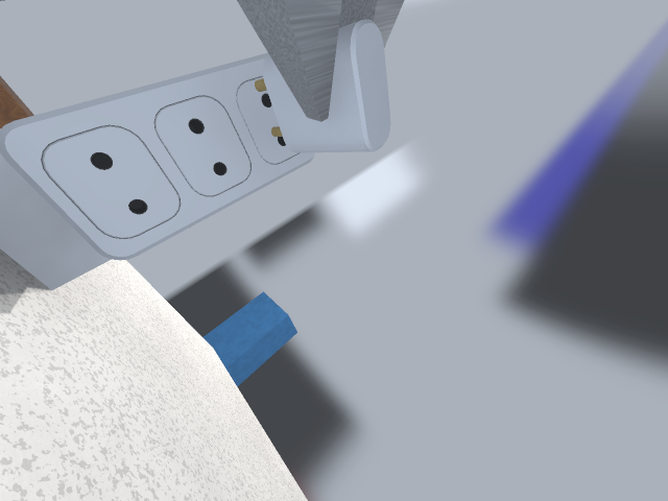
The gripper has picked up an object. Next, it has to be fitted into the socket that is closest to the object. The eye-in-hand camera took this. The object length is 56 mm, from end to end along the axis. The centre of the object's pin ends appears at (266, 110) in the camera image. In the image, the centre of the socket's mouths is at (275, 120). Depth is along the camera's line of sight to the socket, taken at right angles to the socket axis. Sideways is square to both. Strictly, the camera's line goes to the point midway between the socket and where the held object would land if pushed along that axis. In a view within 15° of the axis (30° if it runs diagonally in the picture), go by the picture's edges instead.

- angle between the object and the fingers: 72.8°
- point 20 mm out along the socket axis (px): (296, 115)
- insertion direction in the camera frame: [-0.64, -0.25, 0.73]
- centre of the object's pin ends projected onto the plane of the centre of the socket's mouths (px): (256, 113)
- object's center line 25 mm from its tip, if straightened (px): (295, 100)
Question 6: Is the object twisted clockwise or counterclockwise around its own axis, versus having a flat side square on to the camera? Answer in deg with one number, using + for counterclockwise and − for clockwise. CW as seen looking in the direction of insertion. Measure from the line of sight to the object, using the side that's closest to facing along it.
8.4
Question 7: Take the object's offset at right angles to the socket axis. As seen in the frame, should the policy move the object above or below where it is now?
Below
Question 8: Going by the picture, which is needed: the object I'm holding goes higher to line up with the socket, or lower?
lower
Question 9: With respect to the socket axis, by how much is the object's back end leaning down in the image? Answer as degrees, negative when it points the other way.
4.7
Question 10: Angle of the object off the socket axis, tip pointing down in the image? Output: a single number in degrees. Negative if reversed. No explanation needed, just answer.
-4.7
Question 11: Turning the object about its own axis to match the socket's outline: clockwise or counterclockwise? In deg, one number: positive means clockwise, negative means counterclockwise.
0.0
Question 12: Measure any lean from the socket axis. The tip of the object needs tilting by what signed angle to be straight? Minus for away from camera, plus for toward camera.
-11.7°
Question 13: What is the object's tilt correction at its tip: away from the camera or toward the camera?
The tip needs 11.7° away from the camera.
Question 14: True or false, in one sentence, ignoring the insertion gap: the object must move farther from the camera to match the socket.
True, it must move farther from the camera.
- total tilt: 12.6°
